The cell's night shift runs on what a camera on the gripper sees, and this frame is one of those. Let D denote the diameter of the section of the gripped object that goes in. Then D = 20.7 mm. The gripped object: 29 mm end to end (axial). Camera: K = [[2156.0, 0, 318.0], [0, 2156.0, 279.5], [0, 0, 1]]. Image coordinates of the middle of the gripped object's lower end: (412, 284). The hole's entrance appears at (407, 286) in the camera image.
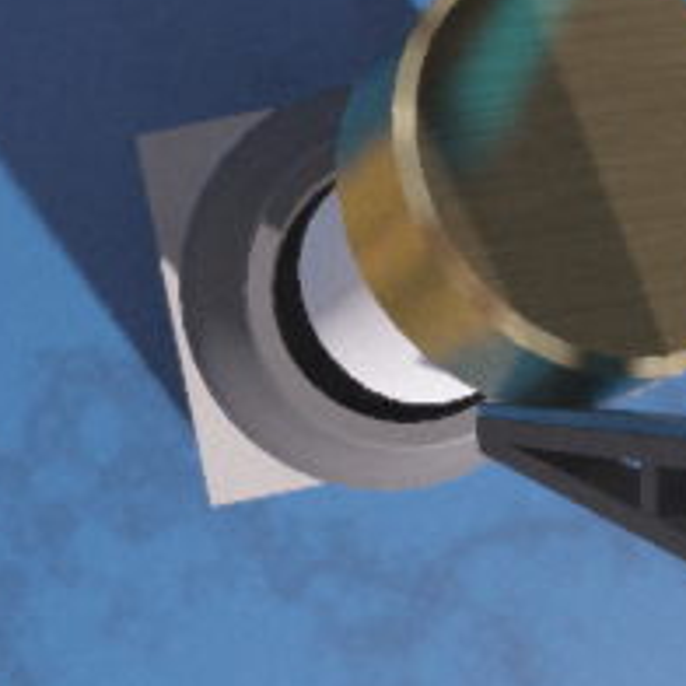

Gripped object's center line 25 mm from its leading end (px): (579, 170)
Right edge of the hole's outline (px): (545, 286)
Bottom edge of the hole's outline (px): (407, 423)
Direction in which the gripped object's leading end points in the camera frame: [-0.39, 0.29, 0.87]
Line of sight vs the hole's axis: 3°
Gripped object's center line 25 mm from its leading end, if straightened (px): (433, 285)
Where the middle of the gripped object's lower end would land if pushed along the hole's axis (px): (408, 284)

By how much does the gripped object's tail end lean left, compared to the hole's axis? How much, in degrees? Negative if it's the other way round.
-23

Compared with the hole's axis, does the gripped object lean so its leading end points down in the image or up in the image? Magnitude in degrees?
Down, 17°
